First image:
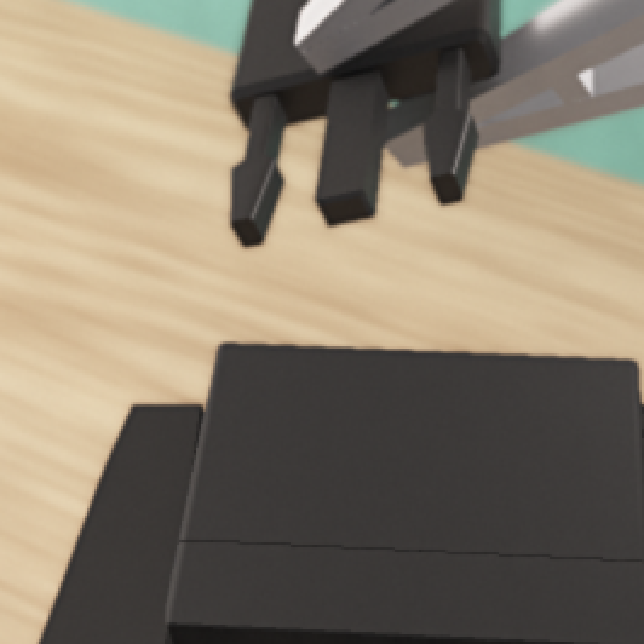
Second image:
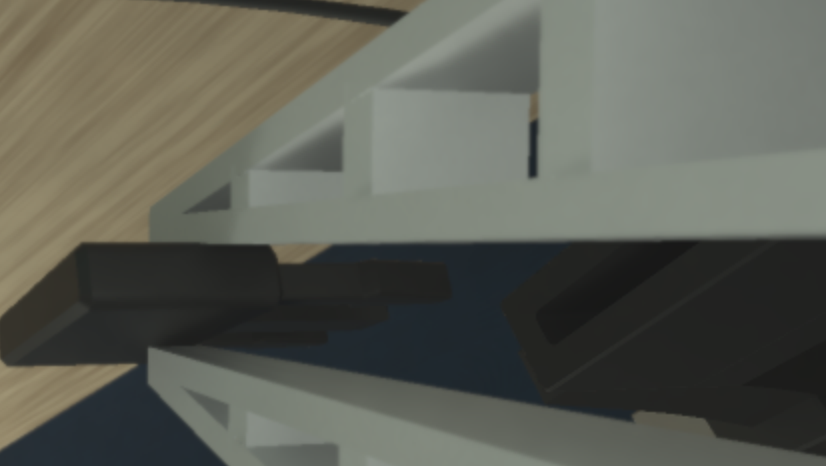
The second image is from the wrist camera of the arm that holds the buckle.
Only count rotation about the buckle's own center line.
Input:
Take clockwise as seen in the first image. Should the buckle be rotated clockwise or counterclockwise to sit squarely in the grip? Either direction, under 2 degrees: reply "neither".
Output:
counterclockwise
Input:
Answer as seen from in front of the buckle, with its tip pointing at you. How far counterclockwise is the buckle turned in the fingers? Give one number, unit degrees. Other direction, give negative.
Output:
-18
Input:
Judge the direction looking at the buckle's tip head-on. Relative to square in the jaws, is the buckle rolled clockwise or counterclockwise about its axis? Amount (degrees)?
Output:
18 degrees clockwise
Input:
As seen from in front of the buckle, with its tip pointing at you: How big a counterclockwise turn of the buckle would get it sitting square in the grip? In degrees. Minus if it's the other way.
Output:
+18
